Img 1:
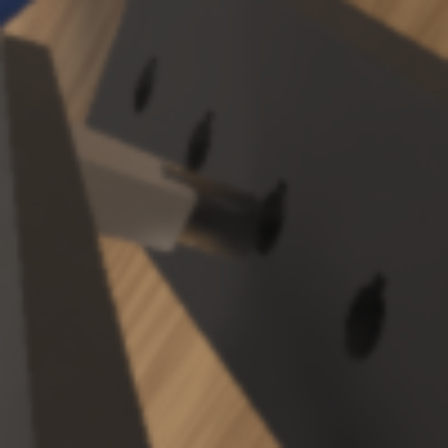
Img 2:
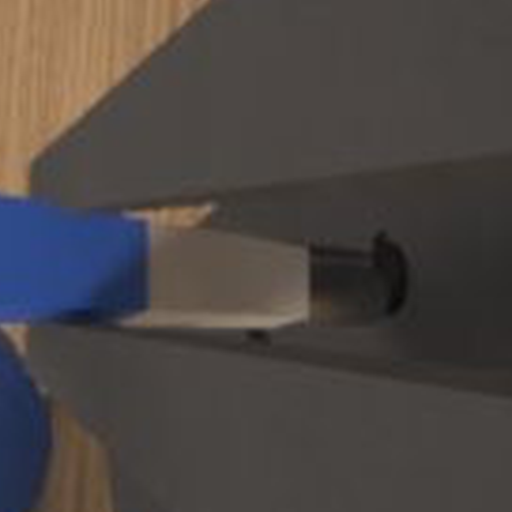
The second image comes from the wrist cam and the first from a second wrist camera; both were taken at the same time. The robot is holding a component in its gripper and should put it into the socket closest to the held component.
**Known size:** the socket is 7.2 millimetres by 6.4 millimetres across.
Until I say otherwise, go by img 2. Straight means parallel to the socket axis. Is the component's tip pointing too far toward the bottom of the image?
Yes

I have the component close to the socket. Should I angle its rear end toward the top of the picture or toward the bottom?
Bottom

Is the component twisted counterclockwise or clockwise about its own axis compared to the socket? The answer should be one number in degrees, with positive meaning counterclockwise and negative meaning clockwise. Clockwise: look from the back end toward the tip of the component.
-10.1

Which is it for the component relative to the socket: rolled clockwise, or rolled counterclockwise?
clockwise

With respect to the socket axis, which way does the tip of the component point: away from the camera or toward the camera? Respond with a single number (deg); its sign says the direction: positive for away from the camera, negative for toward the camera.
-0.6

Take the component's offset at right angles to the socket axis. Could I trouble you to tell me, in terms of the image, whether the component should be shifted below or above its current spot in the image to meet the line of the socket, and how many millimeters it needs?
Above, 1.5 mm

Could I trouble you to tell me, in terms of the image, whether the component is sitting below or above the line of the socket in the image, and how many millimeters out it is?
Below, 1.5 mm
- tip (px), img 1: (248, 233)
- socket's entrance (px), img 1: (269, 221)
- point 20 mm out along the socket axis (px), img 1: (71, 167)
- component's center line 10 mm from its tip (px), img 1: (153, 202)
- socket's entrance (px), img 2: (386, 278)
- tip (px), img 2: (373, 296)
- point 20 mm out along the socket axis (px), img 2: (161, 271)
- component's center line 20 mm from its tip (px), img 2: (145, 275)
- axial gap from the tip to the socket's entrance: 1.6 mm
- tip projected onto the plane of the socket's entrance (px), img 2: (391, 296)
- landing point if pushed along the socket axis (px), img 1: (263, 237)
